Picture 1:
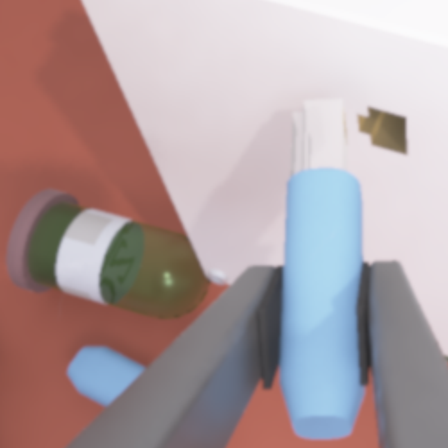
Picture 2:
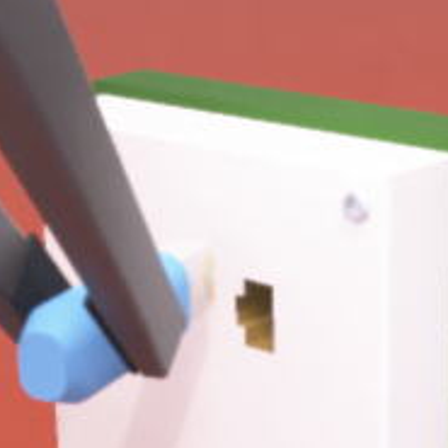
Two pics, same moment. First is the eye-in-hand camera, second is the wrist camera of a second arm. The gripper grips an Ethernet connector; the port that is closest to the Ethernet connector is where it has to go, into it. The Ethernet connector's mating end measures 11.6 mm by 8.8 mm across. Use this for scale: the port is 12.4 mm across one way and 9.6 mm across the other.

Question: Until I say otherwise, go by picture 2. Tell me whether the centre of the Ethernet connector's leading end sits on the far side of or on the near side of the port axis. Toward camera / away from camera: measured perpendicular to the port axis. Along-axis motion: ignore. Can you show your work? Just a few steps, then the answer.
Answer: Picture 2: tip at (197, 272), port at (259, 316)
Picture 1: tip at (326, 118), port at (388, 131)
Let g be the gap along the axis, d the offset away from picture 2's camera, and s the offset downward in picture 2
s ≈ -10.3 mm
In picture 2 it looks 7.9 mm out along the axis: 0.74 g + 0.67 d + 0.01 s = 7.9
In picture 1 it looks -10.7 mm across the axis (right is positive): -0.79 d + 0.61 s = -10.7
Solving: g = 5.8 mm, d = 5.6 mm
Answer: far side
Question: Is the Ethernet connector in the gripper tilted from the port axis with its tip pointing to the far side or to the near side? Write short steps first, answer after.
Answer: If it were straight, the Ethernet connector would be seen about 49° from end-on
It's seen about 30° from end-on
Its tail end leans 49 - 30 = 19° to the near side, so its tip points to the far side
Answer: far side
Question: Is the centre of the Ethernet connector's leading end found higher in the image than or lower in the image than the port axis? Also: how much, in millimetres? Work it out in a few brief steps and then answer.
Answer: Tip at (197, 272), port at (259, 316)
Gap along the axis ≈ 5.7 mm
Pushed straight in, it lands at (221, 265)
Its miss has a component of 59.6 px toward the top of the picture
Scale that way ≈ 5.78 px/mm
Offset = 59.6 / 5.78 = 10.3 mm
Answer: 10.3 mm higher
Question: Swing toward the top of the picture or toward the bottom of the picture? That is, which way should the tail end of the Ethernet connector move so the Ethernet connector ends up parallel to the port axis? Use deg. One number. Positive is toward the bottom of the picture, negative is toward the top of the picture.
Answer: -8
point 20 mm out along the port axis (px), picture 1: (347, 222)
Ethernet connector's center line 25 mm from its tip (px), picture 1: (324, 245)
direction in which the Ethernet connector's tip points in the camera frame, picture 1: [-0.03, -0.85, 0.52]
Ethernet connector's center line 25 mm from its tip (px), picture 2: (131, 312)
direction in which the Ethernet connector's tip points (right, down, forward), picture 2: [0.47, -0.37, 0.80]
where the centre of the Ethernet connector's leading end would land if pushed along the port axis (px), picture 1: (338, 93)
